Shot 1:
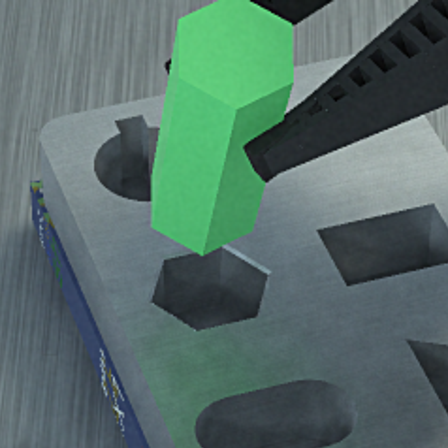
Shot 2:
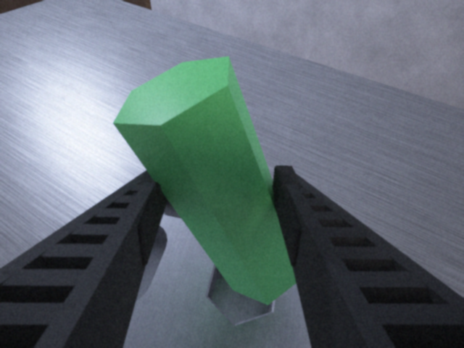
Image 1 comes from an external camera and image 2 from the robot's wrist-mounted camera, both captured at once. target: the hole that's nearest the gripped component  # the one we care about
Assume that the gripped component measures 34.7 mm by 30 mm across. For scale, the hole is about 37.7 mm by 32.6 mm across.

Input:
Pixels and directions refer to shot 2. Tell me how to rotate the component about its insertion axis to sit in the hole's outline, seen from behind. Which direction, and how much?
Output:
Clockwise, 13 degrees
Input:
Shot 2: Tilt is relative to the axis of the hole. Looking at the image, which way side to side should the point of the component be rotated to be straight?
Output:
Left
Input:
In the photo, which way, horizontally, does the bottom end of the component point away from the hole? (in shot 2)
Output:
Right
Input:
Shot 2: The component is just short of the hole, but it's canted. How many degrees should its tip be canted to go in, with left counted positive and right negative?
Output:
+23°
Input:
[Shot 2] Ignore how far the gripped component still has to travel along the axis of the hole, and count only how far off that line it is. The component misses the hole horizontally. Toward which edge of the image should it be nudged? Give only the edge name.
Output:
left
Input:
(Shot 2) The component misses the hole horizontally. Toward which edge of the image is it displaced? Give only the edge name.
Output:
right
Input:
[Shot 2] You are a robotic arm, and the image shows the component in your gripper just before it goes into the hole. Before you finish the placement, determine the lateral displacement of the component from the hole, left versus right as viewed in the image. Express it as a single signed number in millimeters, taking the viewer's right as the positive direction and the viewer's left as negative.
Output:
+8.2 mm
